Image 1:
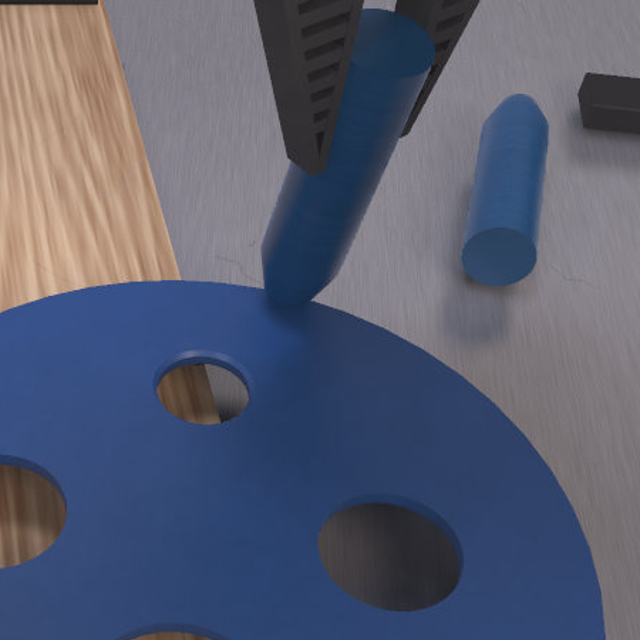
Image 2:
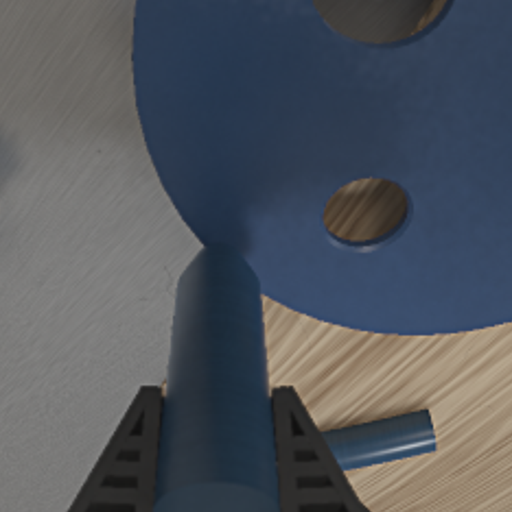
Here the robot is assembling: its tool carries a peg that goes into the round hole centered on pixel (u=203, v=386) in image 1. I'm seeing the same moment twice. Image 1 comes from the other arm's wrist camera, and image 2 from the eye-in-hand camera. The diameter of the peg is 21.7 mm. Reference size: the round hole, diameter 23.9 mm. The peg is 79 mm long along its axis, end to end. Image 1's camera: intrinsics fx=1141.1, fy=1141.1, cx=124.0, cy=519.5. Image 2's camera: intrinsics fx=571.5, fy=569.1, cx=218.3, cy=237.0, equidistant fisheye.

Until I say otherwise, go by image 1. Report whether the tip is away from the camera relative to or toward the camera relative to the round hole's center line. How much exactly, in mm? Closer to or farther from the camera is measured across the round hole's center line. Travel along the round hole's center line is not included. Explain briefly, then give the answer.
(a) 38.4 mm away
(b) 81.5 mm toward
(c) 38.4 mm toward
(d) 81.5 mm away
Image 1: tip at (288, 288), round hole at (203, 386)
Image 2: tip at (219, 263), round hole at (367, 216)
Let g be the gap along the axis, d the offset away from image 1's camera, and s the offset to the right in image 1
s ≈ 17.7 mm
In image 1 it looks 29.0 mm out along the axis: 0.7 g + 0.72 d - 0.03 s = 29.0
In image 2 it looks -42.3 mm across the axis (right is positive): -0.93 d - 0.37 s = -42.3
Solving: g = 2.6 mm, d = 38.4 mm
Final answer: a

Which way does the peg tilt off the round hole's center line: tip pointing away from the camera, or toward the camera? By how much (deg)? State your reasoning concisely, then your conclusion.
Tip at (288, 288)
50 mm back along its center line: (344, 147)
If it were straight, that would be at (319, 127)
The difference has a component of 14.5 px toward the camera
At about 2.49 px/mm, that's 14.5 / 2.49 = 5.8 mm
Its rear end leans asin(5.8 / 50) = 7° that way, so its tip points away from the camera
Final answer: Away, 7°

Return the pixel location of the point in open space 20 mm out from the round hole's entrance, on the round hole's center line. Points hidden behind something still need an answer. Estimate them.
(211, 328)

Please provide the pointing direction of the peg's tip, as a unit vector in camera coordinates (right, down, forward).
[-0.14, 0.48, 0.87]

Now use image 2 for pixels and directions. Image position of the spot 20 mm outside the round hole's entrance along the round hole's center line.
(382, 267)

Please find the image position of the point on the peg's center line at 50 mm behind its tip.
(217, 396)

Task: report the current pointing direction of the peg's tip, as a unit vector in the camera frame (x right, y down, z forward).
[0.01, -0.51, 0.86]

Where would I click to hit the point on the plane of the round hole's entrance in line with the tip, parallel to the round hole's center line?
(219, 256)

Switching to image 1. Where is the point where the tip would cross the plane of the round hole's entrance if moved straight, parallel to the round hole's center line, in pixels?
(286, 296)

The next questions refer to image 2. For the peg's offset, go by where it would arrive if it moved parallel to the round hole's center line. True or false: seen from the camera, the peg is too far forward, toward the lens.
False

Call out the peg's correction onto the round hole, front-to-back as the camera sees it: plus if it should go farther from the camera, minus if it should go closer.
-6.6 mm
